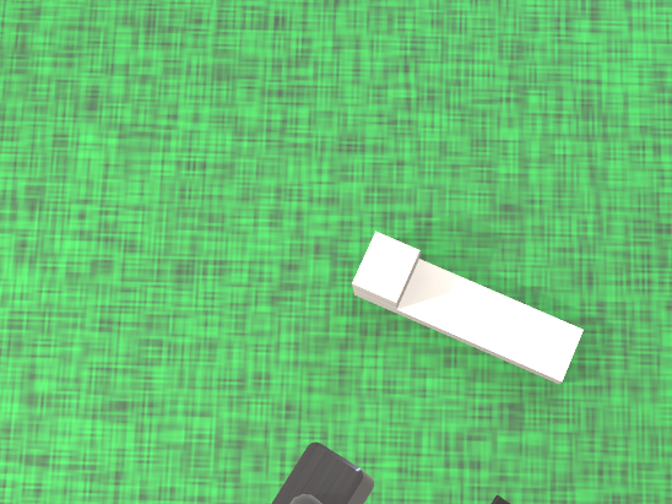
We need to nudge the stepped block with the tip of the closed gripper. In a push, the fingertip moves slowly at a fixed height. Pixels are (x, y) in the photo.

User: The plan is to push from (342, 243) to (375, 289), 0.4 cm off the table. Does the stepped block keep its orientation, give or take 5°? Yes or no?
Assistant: No
